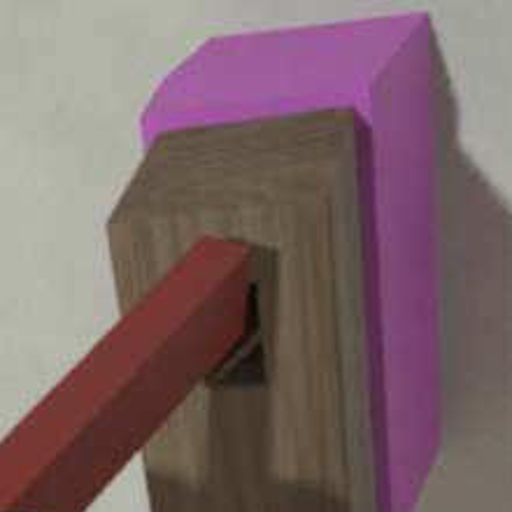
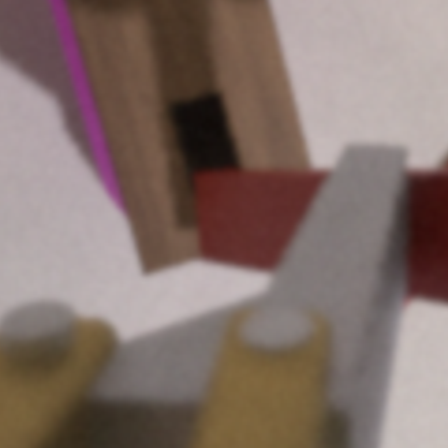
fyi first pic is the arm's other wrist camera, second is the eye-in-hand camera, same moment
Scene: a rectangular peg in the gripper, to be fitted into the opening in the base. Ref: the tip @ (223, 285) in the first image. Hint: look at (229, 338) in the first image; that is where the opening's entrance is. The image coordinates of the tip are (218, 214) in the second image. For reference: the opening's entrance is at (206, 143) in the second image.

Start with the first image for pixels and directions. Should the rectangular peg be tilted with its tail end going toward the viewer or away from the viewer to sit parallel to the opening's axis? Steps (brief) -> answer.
Tip at (223, 285)
30 mm back along its center line: (100, 417)
If it were straight, that would be at (184, 393)
The difference has a component of 57.2 px away from the viewer
At about 8.04 px/mm, that's 57.2 / 8.04 = 7.1 mm
Its tail end leans asin(7.1 / 30) = 14° that way, so its tip points toward the viewer
Final answer: Toward

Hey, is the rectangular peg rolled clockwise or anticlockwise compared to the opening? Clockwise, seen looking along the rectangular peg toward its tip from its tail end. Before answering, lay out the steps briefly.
Across its tip, its midline runs from (200, 278) to (247, 292)
Matched to the opening, that would run from (200, 283) to (247, 286)
So it's rolled about 14° clockwise
Final answer: Clockwise

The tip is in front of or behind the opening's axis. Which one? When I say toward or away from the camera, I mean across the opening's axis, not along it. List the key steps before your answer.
Tip at (223, 285), opening at (229, 338)
Gap along the axis ≈ 5.5 mm
Pushed straight in, it lands at (229, 268)
Its miss has a component of 66.9 px toward the viewer
Scale that way ≈ 7.31 px/mm
Offset = 66.9 / 7.31 = 9.2 mm
Final answer: In front

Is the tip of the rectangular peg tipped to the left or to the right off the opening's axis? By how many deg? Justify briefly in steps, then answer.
Tip at (223, 285)
30 mm back along its center line: (100, 417)
If it were straight, that would be at (184, 393)
The difference has a component of 74.6 px to the left
At about 9.08 px/mm, that's 74.6 / 9.08 = 8.2 mm
Its tail end leans asin(8.2 / 30) = 16° that way, so its tip points to the right
Final answer: 16° right
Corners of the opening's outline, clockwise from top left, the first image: (192, 289), (255, 283), (266, 385), (204, 389)
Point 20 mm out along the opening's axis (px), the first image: (206, 407)
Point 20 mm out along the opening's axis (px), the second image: (213, 172)
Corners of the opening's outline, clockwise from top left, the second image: (166, 105), (221, 90), (245, 181), (191, 196)
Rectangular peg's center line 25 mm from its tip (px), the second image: (290, 220)
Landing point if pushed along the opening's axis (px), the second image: (216, 205)

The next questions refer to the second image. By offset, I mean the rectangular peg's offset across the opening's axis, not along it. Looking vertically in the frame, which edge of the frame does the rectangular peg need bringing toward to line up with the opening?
The top edge

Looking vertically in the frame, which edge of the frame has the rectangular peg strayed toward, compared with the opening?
The bottom edge
